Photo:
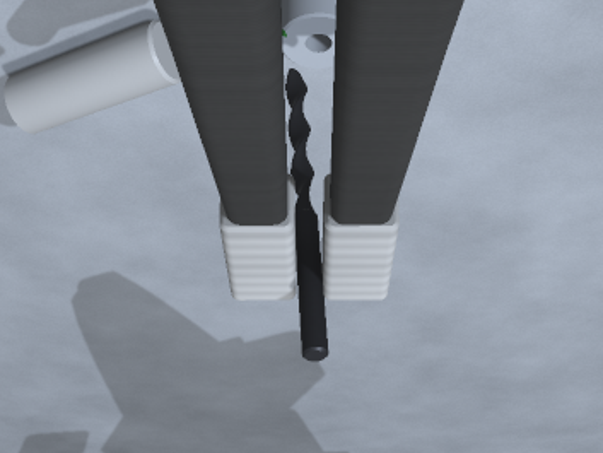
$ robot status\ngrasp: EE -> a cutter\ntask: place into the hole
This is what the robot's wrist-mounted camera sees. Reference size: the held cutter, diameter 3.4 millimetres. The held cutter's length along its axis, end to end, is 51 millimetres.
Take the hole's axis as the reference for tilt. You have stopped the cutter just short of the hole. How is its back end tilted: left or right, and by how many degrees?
Right, 3.4°
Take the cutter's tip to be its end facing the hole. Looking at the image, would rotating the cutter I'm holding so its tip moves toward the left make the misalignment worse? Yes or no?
Yes
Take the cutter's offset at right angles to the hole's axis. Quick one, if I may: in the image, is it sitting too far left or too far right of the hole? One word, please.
left
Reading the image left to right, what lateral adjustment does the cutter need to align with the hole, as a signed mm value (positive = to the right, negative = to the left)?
+4 mm
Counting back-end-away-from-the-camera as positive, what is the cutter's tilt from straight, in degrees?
-6.4 degrees
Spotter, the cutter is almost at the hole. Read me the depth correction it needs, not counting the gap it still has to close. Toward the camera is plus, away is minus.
-1 mm
